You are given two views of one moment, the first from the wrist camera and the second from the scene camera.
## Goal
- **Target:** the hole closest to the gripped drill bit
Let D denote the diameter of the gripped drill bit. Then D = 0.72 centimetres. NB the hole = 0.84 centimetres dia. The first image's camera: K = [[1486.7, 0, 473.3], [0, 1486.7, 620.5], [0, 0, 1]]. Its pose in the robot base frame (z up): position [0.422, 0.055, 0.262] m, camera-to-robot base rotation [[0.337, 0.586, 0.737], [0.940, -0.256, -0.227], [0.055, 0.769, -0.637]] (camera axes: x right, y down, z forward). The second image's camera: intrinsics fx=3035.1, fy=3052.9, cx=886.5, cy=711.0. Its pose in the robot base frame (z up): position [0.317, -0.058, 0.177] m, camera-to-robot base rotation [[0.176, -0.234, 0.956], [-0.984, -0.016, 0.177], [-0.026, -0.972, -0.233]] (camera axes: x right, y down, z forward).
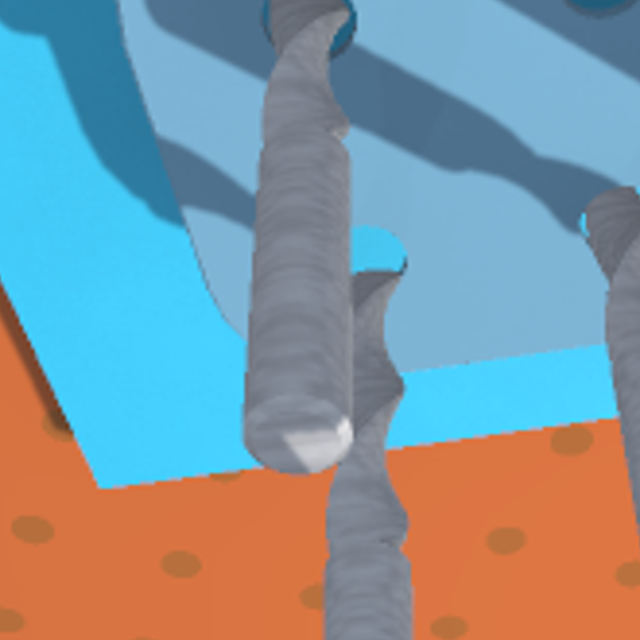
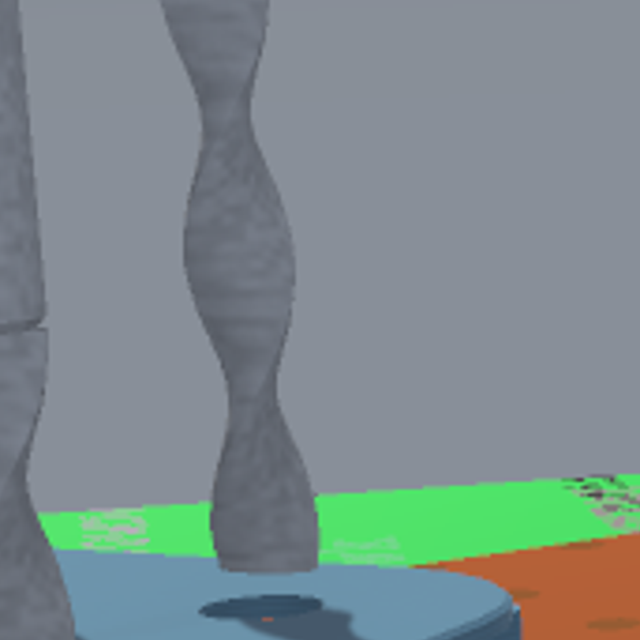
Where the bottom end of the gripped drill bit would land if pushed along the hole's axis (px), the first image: x=366, y=268
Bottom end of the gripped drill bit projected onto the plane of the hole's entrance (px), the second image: x=271, y=604
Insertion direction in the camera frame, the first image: [-0.06, -0.77, 0.64]
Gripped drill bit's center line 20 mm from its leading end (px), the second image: x=240, y=271

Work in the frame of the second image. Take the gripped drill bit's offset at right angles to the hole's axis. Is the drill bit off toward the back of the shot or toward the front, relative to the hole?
Toward the back

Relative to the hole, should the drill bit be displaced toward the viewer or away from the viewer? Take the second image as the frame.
Toward the viewer
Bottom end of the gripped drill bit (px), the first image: x=367, y=283
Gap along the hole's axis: 2.5 mm
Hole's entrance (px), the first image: x=366, y=260

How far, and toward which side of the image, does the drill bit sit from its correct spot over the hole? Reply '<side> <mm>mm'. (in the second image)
right 0.7mm

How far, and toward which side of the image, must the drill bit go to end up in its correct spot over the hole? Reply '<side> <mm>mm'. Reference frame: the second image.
left 0.7mm
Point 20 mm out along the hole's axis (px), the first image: x=368, y=392
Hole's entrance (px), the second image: x=261, y=607
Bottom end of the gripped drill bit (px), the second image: x=268, y=568
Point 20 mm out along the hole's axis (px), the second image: x=239, y=309
